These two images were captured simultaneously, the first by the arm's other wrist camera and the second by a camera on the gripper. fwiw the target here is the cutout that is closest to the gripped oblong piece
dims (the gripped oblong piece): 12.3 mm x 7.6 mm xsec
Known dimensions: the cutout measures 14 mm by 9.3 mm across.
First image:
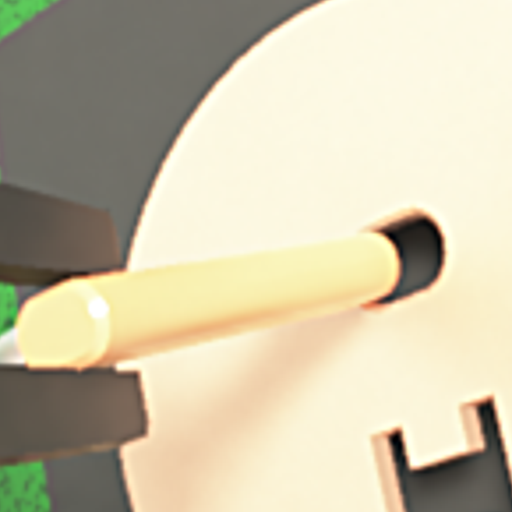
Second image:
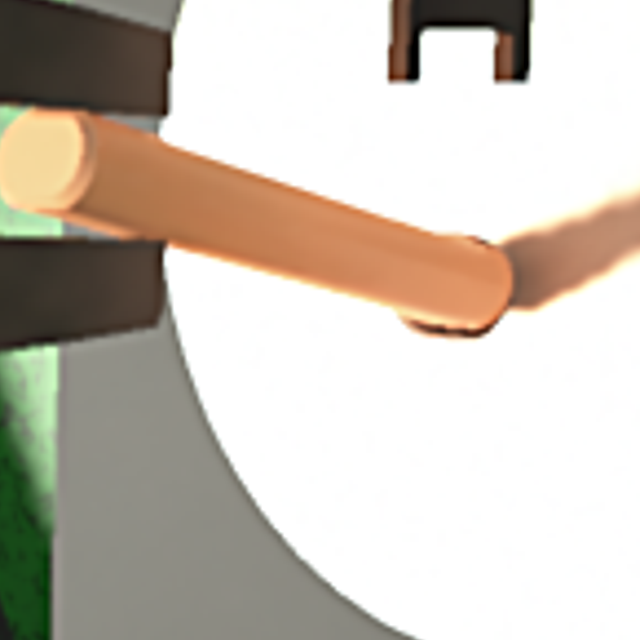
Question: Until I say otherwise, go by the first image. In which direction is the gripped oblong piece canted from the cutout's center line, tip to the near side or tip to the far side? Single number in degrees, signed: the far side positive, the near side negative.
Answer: 7
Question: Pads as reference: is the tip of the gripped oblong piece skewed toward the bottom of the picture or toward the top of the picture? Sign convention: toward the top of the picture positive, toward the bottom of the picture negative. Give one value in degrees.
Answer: 11
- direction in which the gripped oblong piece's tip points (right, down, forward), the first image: [0.47, -0.10, 0.88]
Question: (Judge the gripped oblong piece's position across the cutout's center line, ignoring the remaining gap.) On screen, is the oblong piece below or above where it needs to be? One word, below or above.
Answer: below
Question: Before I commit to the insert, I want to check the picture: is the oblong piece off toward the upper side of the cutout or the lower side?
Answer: It's off toward the lower side in the picture.
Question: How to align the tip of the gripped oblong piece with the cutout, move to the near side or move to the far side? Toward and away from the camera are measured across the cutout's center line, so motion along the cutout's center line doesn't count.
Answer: near side
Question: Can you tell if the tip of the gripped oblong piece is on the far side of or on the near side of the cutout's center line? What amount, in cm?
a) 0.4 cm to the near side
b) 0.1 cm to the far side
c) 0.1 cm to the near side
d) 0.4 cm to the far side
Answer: d
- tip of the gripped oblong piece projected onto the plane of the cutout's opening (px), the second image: [479, 287]
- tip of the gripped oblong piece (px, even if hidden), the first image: [358, 271]
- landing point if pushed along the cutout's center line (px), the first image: [369, 272]
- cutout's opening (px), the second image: [446, 286]
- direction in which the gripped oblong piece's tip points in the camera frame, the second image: [0.57, 0.28, 0.78]
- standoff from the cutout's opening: 0.2 cm
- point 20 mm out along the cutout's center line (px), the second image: [298, 288]
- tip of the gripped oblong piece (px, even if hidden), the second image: [466, 287]
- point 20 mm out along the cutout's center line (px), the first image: [277, 246]
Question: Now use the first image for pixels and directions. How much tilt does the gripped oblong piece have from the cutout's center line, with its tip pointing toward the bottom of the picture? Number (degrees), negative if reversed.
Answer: -10
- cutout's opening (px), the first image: [394, 259]
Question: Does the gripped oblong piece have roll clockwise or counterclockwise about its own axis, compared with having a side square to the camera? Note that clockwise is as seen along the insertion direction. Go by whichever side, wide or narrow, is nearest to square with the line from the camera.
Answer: counterclockwise
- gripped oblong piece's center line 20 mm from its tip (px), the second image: [313, 241]
